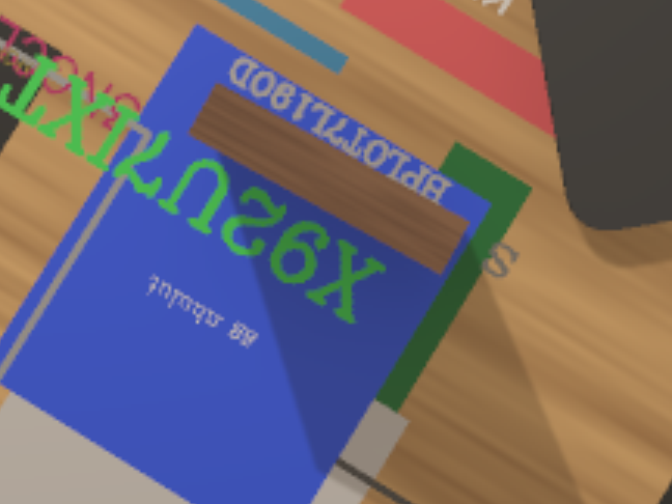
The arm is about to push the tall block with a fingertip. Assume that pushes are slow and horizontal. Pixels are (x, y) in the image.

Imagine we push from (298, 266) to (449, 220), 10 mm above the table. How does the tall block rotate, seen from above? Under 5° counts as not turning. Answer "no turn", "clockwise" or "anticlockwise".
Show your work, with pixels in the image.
In the image, it goes mostly right.
The center of mass is at (334, 182). Projected to the push's height, it's at (338, 186).
The push's line passes below the center of mass.
Pushing right, below the center of mass, turns it counterclockwise.
Answer: anticlockwise
